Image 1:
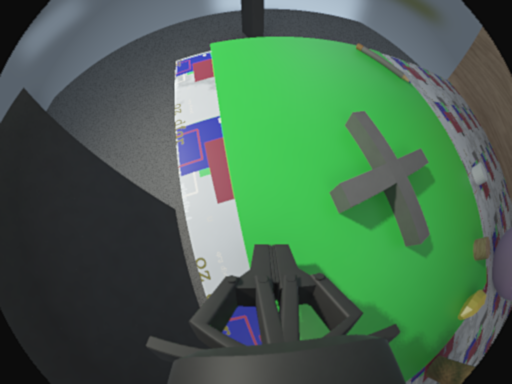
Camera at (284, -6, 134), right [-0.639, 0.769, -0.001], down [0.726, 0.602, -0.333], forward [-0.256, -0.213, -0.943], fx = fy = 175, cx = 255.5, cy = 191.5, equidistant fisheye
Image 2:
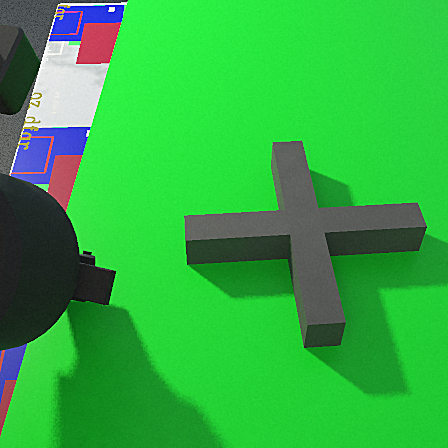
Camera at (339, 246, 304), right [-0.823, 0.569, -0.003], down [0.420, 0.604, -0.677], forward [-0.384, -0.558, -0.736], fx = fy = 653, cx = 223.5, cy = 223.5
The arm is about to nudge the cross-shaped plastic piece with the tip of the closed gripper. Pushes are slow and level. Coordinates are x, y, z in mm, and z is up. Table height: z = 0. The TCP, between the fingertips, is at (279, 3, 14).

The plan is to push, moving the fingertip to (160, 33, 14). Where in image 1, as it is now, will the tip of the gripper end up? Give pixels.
(373, 163)

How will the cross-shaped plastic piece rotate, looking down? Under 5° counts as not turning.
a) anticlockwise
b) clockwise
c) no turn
b
